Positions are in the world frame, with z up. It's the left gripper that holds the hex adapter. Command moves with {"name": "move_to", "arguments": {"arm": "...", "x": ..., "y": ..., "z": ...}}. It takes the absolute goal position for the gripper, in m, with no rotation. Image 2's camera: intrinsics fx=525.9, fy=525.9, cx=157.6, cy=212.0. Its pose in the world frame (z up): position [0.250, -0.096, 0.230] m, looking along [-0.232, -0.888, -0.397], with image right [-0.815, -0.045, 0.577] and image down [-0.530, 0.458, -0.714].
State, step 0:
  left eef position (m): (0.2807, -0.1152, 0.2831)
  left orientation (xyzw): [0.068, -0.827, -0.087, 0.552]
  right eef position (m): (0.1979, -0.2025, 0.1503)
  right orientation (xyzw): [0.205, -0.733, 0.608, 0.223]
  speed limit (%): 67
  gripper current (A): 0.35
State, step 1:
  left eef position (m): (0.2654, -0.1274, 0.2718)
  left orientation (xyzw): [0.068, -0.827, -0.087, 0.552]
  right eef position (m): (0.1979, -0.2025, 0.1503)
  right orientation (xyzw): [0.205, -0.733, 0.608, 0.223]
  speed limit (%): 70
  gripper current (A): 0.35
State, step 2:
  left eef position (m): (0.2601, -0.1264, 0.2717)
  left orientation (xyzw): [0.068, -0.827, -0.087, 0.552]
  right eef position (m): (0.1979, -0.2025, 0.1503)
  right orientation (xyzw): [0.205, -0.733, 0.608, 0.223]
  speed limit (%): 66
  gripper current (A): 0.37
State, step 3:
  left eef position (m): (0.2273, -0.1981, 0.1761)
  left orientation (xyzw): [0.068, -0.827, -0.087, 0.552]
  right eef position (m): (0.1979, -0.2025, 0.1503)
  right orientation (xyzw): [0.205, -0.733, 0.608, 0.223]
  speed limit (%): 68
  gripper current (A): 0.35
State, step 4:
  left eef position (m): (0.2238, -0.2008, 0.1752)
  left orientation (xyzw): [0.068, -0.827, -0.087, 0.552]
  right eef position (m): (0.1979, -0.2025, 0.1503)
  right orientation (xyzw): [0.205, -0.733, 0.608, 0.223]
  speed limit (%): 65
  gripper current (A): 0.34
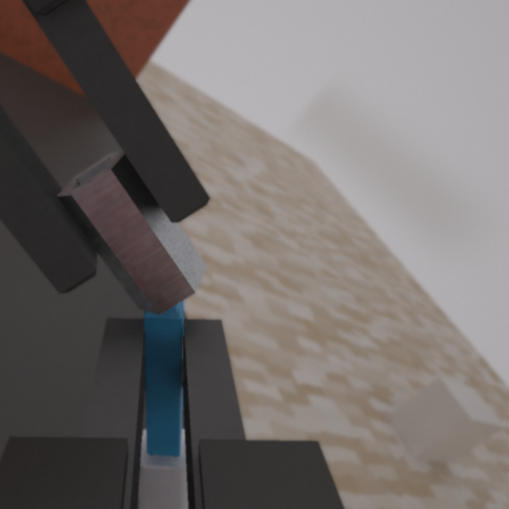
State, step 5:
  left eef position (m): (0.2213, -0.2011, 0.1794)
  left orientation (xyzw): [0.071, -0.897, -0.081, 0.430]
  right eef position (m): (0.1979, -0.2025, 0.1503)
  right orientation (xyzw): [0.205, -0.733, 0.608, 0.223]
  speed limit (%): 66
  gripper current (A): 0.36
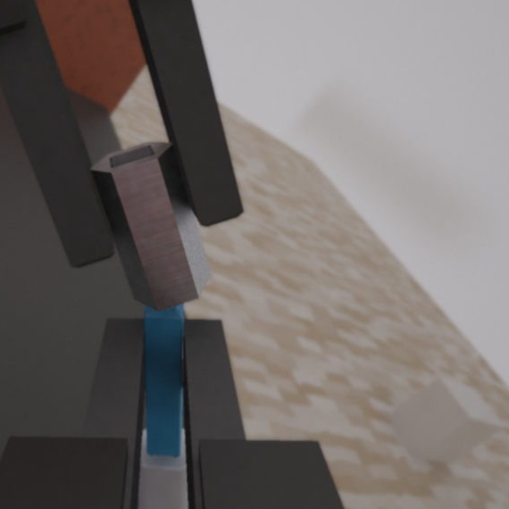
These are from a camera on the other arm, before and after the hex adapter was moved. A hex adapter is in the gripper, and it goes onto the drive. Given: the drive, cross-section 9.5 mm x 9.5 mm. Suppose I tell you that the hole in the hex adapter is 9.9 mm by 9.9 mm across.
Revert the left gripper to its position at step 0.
{"name": "move_to", "arguments": {"arm": "left", "x": 0.2807, "y": -0.1152, "z": 0.2831}}
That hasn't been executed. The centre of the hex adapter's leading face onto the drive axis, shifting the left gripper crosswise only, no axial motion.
{"name": "move_to", "arguments": {"arm": "left", "x": 0.2231, "y": -0.2031, "z": 0.1780}}
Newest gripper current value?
0.36 A
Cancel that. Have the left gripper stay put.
{"name": "move_to", "arguments": {"arm": "left", "x": 0.2213, "y": -0.2011, "z": 0.1794}}
